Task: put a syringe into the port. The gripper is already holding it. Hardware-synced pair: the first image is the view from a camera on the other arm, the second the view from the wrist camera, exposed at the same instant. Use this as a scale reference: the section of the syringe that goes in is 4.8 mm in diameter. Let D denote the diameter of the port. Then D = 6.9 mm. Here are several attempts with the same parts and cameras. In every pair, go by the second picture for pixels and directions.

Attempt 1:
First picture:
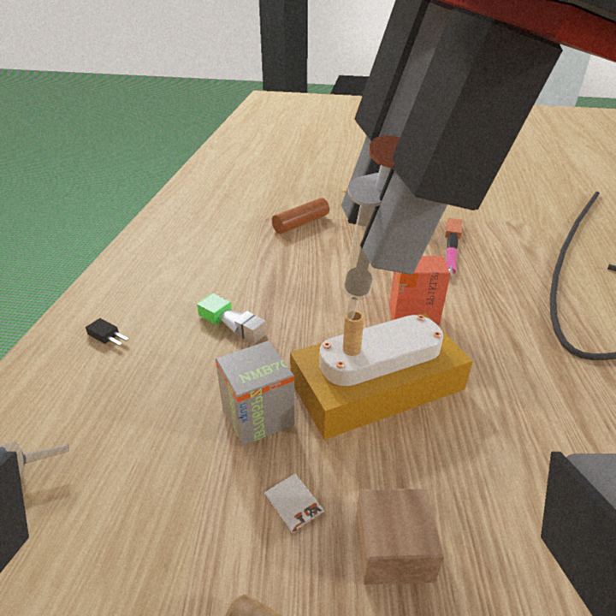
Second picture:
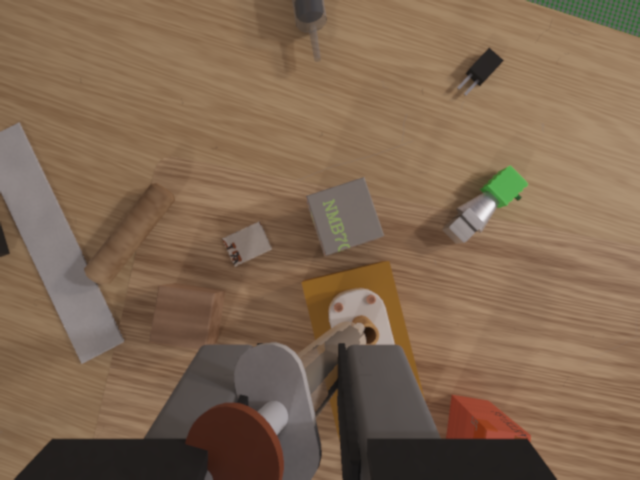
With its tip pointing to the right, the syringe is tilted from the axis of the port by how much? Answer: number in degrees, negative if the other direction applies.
+17
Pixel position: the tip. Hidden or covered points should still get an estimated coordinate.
(359, 327)
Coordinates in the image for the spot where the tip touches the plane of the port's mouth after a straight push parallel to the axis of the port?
(358, 326)
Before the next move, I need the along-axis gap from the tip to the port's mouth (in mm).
3 mm

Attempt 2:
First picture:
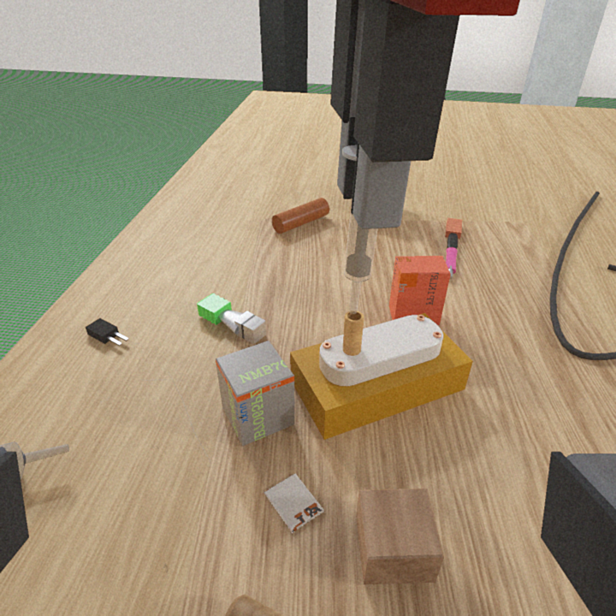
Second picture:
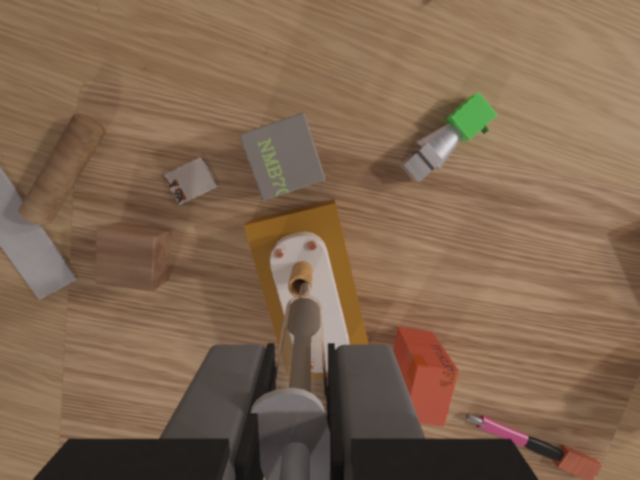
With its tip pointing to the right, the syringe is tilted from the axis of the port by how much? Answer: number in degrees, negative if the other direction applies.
-1
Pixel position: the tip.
(305, 287)
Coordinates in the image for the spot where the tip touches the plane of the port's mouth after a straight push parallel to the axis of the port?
(305, 286)
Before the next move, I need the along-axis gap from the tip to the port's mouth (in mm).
1 mm

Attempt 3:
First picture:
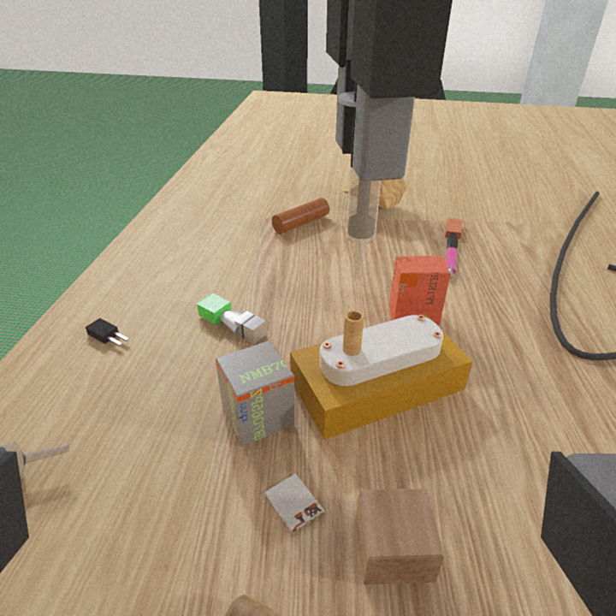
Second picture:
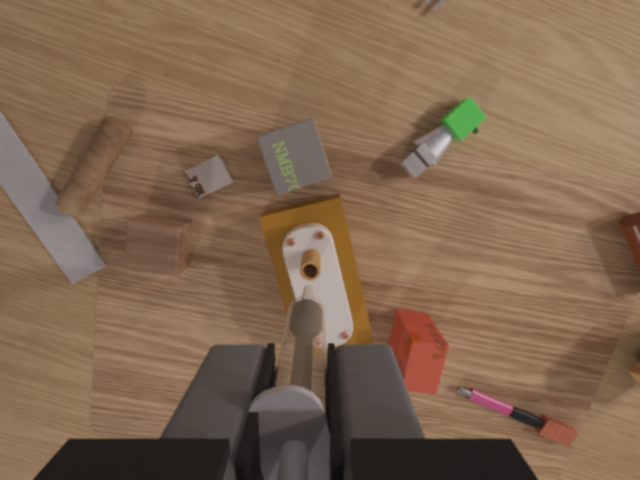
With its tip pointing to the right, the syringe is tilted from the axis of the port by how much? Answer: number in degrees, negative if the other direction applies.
0
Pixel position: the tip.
(308, 289)
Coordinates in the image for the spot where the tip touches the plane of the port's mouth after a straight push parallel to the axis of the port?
(310, 271)
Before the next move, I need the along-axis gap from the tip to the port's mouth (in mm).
22 mm

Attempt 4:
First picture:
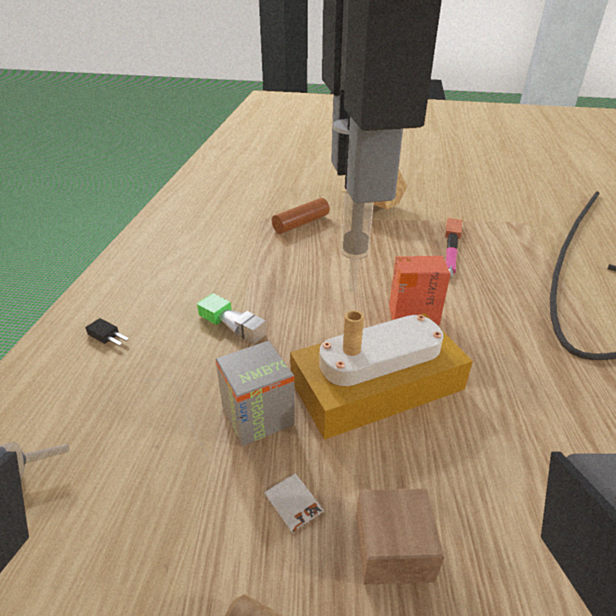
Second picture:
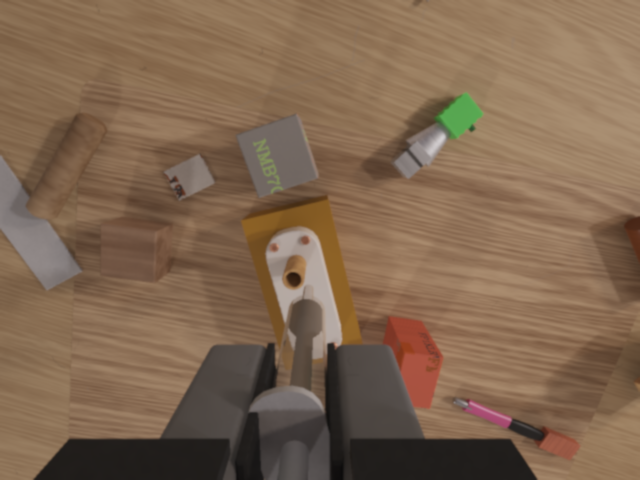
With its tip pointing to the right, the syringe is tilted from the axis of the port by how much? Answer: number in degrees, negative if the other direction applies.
0
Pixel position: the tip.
(308, 288)
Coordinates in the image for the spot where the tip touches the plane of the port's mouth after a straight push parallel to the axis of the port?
(309, 279)
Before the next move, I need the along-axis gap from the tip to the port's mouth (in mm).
11 mm

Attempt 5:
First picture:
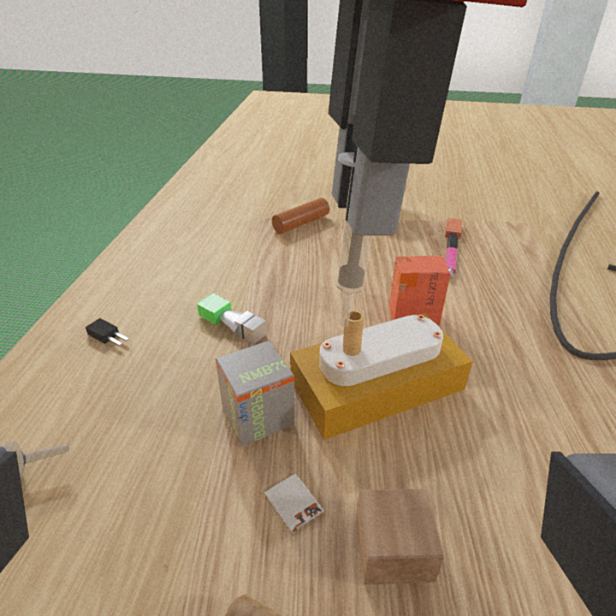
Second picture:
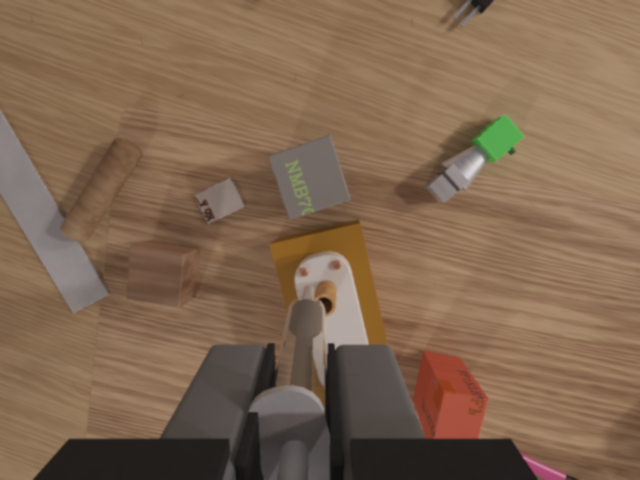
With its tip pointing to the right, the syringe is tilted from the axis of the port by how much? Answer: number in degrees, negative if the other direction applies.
-5
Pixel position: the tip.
(308, 289)
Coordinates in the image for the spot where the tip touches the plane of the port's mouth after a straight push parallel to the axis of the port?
(308, 289)
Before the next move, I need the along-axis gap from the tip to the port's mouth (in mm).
0 mm

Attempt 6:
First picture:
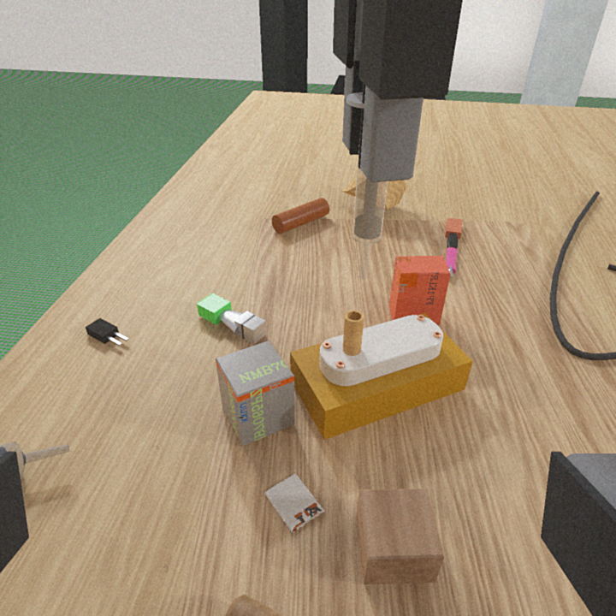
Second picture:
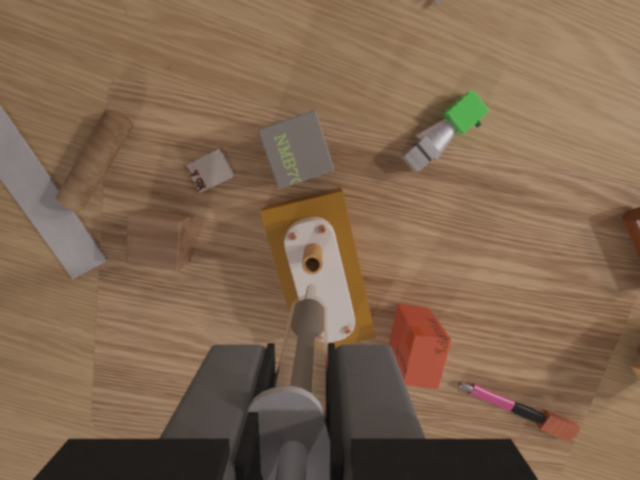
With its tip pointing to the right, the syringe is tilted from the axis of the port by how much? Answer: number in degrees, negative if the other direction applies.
+1
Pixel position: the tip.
(311, 288)
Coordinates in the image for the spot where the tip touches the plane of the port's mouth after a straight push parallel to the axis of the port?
(312, 270)
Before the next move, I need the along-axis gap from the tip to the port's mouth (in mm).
22 mm
